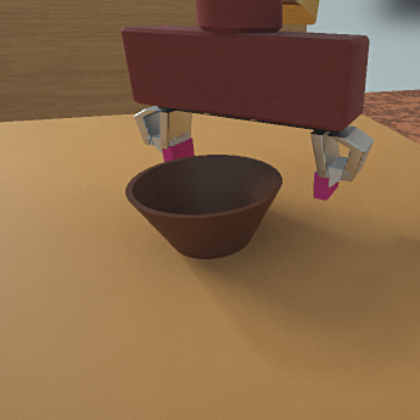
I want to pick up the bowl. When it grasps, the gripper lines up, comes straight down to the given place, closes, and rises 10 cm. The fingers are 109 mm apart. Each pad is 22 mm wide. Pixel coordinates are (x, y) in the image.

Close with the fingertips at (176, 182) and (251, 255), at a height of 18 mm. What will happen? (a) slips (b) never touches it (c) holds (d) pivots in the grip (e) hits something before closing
c
